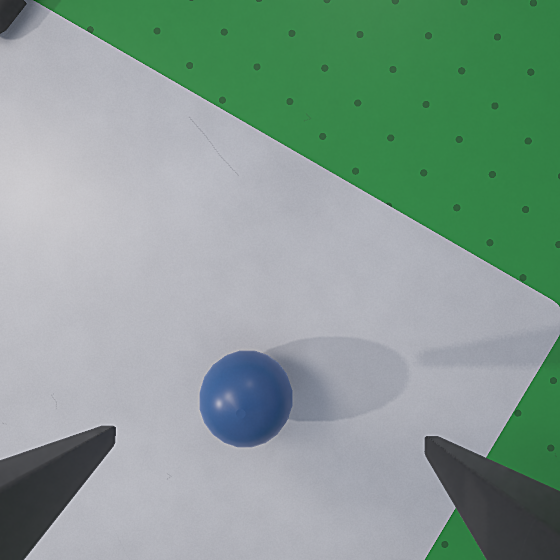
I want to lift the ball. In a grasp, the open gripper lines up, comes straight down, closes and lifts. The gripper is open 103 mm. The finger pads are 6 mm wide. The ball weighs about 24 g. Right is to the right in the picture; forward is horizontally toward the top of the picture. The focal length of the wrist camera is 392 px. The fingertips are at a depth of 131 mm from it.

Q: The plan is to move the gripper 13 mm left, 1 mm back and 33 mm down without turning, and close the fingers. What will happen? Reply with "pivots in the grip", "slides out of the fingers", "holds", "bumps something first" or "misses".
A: slides out of the fingers
